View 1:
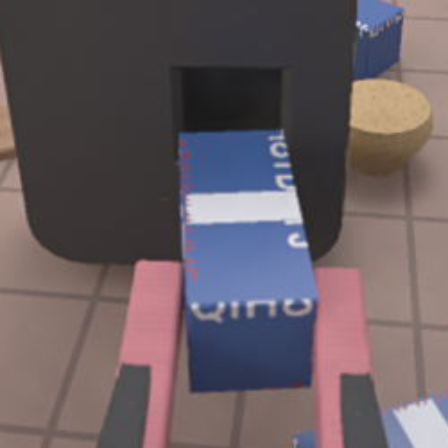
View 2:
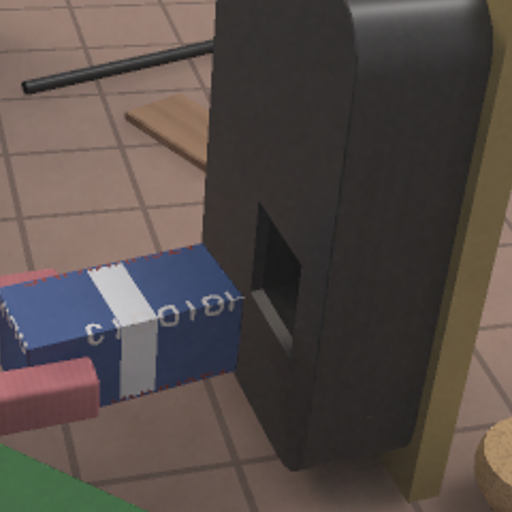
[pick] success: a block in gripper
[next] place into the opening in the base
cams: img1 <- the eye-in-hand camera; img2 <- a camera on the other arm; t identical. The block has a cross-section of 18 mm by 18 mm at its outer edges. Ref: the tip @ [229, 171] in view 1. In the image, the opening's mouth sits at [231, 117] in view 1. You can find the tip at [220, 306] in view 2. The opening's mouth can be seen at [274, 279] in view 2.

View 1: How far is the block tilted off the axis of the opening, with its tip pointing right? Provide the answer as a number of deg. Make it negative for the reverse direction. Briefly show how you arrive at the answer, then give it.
Tip at [229, 171]
30 mm back along its center line: [244, 293]
If it were straight, that would be at [222, 293]
The difference has a component of 22.3 px right
At about 6.62 px/mm, that's 22.3 / 6.62 = 3.4 mm
Its back end leans asin(3.4 / 30) = 7° that way, so its tip points left
Answer: -7

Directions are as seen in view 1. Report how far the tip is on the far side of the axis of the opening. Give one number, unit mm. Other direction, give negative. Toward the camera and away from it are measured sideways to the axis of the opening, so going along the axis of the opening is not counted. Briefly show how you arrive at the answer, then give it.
View 1: tip at [229, 171], opening at [231, 117]
View 2: tip at [220, 306], opening at [274, 279]
Let g be the gap along the axis, d the offset away from view 1's camera, and s the offset to the right in view 1
s ≈ 0.3 mm
In view 1 it looks 9.7 mm out along the axis: 0.56 g + 0.83 d = 9.7
In view 2 it looks 11.0 mm out along the axis: 0.94 g + 0.23 d - 0.25 s = 11.0
Solving: g = 10.7 mm, d = 4.5 mm
Answer: 4.5
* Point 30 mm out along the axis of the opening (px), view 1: [225, 224]
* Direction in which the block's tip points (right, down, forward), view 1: [-0.06, -0.52, 0.85]
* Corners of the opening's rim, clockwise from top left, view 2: [261, 213], [297, 267], [287, 346], [254, 290]
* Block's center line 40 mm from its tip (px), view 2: [18, 355]
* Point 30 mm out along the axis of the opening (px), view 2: [123, 303]
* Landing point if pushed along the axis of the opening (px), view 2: [272, 297]
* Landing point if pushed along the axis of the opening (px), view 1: [231, 136]

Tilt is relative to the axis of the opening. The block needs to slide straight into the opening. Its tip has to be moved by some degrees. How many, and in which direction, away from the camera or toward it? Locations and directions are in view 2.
5 degrees, toward the camera.

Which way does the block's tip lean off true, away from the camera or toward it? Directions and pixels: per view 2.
Away
